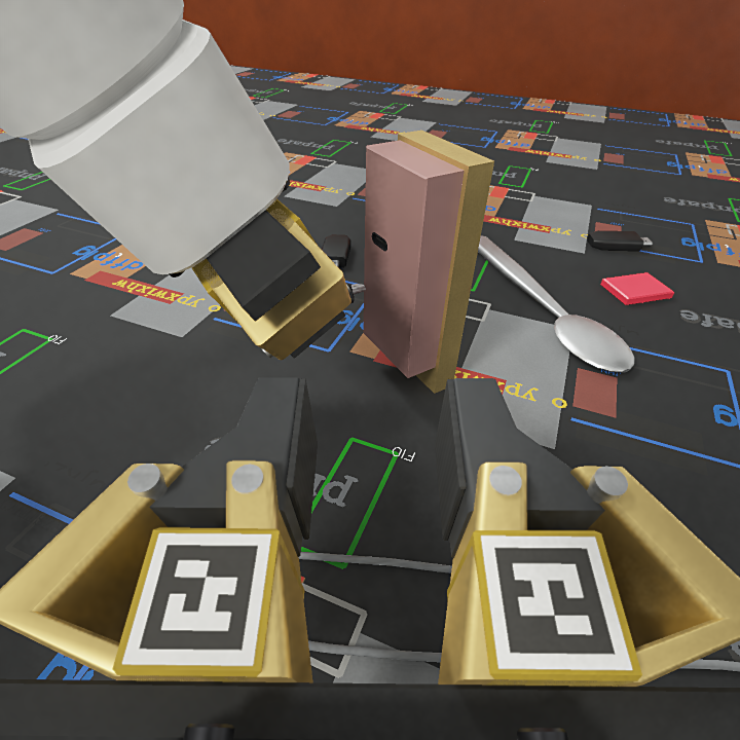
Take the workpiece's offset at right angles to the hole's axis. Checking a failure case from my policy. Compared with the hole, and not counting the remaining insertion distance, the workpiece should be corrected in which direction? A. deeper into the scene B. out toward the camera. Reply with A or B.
B
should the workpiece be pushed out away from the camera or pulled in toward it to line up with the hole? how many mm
pulled in toward the camera, 17.2 mm
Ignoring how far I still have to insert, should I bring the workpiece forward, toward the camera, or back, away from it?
I should bring it forward.
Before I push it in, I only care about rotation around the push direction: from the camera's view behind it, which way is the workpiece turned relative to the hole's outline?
Counterclockwise
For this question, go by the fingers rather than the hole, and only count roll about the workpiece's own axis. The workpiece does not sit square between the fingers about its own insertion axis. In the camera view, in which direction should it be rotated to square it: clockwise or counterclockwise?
Clockwise
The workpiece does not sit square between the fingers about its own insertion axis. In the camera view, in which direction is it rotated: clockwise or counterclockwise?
Counterclockwise
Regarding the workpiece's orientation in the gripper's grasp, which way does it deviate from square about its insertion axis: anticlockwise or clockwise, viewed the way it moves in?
Anticlockwise
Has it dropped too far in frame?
Yes
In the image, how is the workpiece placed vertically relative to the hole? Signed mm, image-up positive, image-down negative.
-13.5 mm
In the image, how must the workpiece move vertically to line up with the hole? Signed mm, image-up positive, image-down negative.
+13.5 mm
